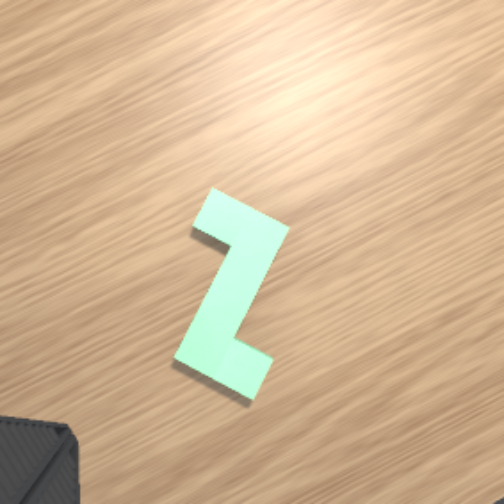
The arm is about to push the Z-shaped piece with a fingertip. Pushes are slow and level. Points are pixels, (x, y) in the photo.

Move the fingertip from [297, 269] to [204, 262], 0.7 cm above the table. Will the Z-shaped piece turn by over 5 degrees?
Yes
